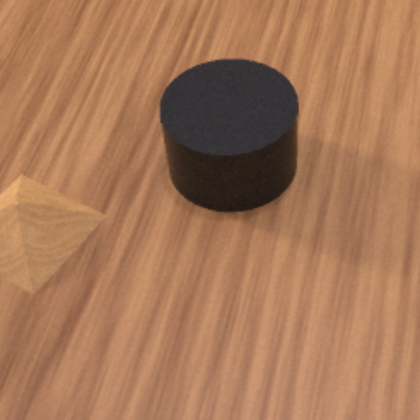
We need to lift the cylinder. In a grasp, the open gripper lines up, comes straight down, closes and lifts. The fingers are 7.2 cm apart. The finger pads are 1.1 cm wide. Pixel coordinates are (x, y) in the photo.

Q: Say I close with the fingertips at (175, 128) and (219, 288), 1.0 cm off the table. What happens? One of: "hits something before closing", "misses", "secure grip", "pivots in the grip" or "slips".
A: hits something before closing
